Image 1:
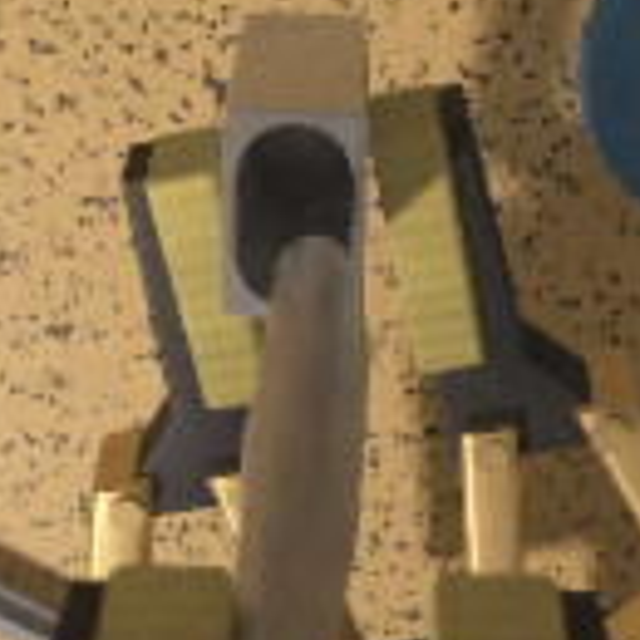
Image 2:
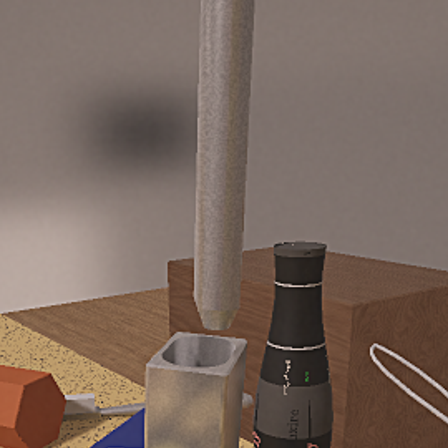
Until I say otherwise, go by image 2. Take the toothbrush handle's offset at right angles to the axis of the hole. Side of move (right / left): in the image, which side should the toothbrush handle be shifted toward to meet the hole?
Left
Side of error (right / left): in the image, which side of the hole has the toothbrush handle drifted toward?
Right
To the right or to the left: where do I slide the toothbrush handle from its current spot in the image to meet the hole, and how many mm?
To the left, 2.5 mm
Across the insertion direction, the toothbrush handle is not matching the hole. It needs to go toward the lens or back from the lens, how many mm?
Back from the lens, 6.2 mm.
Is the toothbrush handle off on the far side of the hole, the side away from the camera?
No
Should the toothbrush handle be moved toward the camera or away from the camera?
away from the camera
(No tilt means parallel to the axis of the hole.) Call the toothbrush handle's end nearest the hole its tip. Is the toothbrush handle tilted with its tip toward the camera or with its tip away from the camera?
It's tilted 2° with its tip toward the camera.
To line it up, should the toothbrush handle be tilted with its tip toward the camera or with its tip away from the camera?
Tilt it 2° with its tip away from the camera.
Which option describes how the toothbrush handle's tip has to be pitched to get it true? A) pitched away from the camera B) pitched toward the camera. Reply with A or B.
A
